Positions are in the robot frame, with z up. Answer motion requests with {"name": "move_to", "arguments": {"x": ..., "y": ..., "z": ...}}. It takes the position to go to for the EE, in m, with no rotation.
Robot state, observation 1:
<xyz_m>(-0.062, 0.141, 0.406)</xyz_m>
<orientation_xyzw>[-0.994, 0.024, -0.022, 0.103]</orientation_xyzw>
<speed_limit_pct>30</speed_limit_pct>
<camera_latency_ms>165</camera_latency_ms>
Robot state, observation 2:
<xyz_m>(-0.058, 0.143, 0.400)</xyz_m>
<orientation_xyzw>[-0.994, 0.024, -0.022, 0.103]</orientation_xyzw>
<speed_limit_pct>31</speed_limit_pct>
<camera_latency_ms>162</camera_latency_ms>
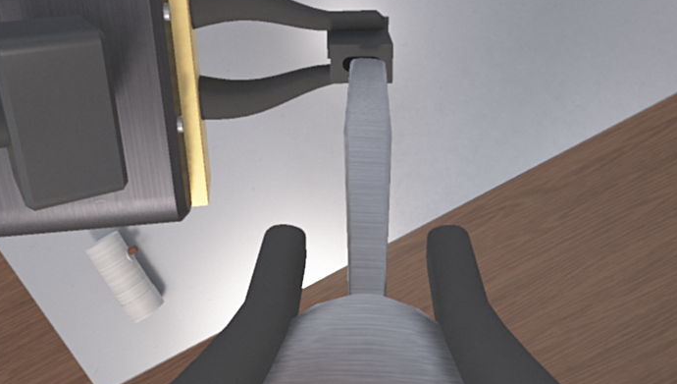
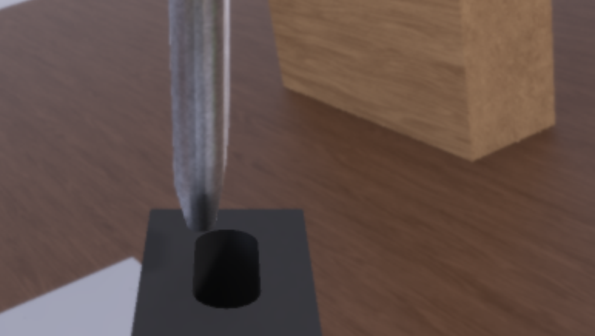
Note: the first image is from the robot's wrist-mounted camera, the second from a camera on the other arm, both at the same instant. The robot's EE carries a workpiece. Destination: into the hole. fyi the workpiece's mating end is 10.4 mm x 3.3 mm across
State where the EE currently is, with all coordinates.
(-0.058, 0.143, 0.400)
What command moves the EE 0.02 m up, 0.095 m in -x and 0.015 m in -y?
{"name": "move_to", "arguments": {"x": -0.153, "y": 0.128, "z": 0.420}}
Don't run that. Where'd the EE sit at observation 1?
(-0.062, 0.141, 0.406)
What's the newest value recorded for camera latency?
162 ms
